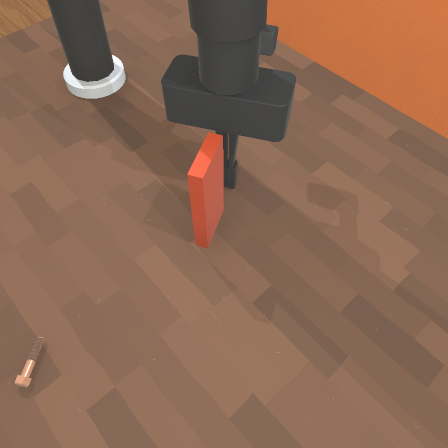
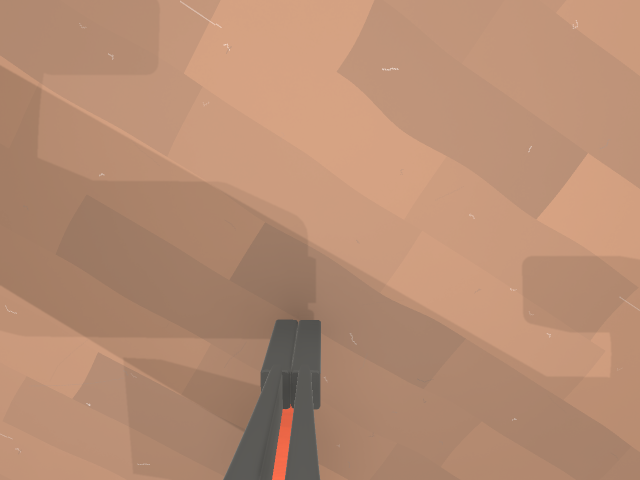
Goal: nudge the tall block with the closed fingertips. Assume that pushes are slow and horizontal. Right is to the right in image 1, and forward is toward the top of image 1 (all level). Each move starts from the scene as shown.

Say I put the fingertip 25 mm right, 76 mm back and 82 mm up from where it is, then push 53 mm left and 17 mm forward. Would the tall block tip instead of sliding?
Yes.

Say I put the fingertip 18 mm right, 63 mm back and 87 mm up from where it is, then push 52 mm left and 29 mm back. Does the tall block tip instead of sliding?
Yes
